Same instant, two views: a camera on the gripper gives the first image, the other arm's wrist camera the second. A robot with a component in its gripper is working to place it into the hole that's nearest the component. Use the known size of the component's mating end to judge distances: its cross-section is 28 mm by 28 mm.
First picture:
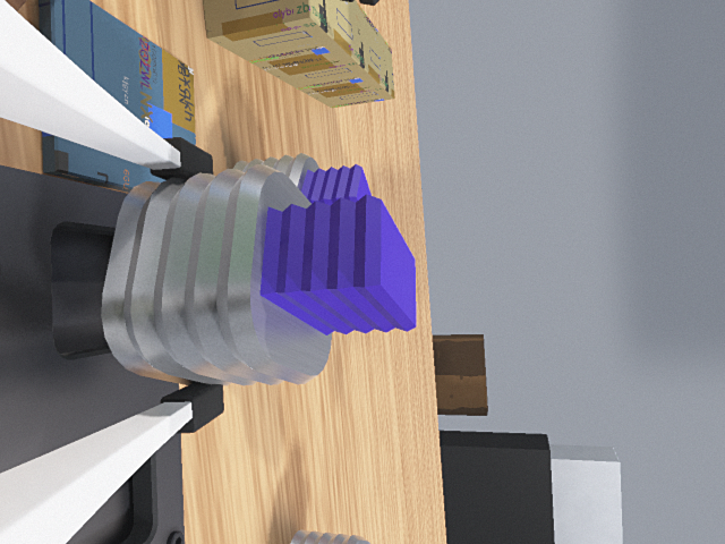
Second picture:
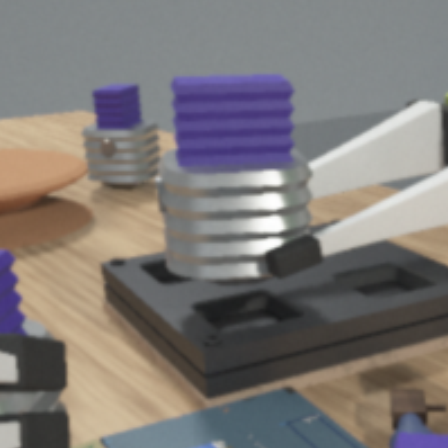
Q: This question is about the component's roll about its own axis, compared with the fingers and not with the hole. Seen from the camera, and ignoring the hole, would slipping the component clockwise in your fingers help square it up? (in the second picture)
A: No

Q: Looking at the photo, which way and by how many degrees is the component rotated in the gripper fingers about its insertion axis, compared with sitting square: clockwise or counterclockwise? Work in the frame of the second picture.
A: clockwise, 19.2°

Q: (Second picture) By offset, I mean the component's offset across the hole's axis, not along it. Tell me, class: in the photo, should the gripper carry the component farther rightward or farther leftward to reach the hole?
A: It should carry it farther rightward.

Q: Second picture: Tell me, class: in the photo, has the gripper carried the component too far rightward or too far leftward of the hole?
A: It has carried it too far leftward.

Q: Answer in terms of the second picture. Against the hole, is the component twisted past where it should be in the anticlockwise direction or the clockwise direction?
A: clockwise

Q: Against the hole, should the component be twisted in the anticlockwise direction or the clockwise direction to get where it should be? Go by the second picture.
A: anticlockwise

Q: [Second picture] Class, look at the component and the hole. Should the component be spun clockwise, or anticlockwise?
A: anticlockwise
